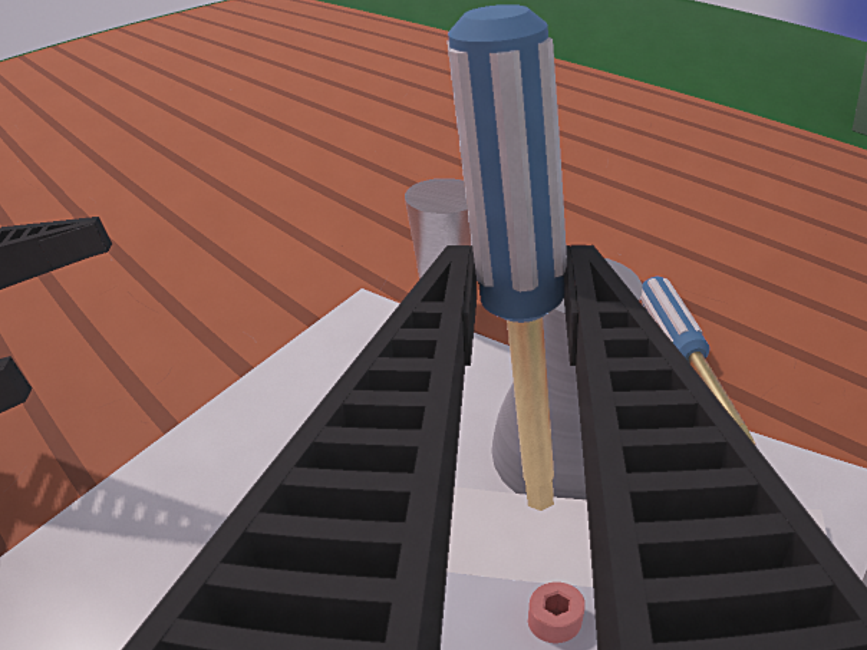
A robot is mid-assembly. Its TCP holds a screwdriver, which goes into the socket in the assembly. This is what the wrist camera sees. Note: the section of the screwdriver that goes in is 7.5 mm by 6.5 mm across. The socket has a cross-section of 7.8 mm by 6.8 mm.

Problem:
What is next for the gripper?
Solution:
Swing the screwdriver's upper end 6° right, pivoting on its tip. Twist it 6° clockwise, as seen from its upper end. Move the screwdriver 7.5 mm right and 5.6 mm toward the camera. Then guide it straight in.
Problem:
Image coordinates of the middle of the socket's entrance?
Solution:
(557, 603)
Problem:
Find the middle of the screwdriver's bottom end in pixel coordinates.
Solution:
(540, 501)
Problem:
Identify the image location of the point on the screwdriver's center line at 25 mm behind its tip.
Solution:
(534, 431)
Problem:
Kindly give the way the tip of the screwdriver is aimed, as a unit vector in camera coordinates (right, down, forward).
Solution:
[0.09, 0.89, 0.44]
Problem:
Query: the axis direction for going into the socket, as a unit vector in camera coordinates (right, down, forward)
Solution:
[-0.02, 0.89, 0.46]
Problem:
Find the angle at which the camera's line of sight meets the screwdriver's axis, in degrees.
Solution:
41
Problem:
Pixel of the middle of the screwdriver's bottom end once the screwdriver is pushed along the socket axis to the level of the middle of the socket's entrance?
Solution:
(533, 585)
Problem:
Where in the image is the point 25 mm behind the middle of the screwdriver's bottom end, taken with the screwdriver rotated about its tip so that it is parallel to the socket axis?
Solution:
(546, 433)
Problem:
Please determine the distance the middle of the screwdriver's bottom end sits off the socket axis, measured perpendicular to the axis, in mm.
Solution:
9.4
